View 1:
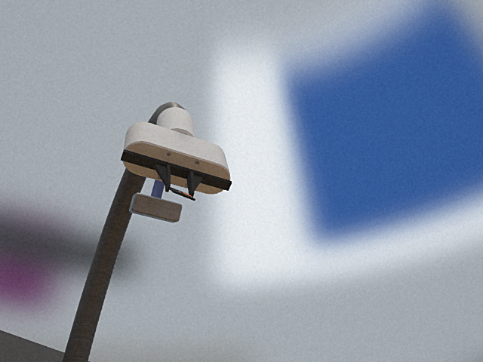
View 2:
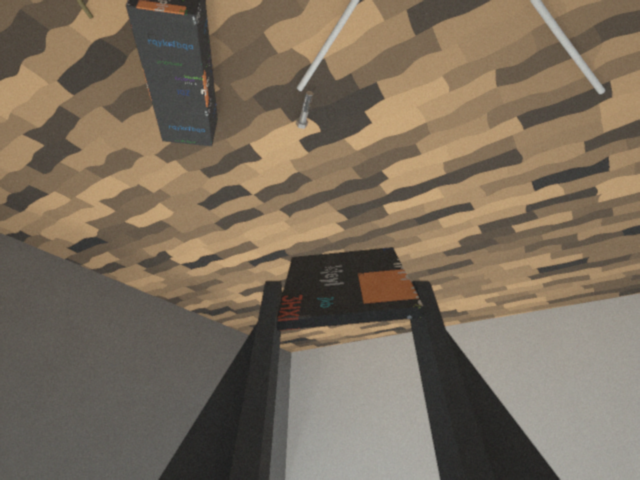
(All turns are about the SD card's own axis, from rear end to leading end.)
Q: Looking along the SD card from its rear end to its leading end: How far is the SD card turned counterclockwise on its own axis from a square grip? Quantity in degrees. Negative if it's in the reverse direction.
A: +6
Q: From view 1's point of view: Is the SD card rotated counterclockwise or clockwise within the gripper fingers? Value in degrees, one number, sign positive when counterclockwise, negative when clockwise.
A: -6
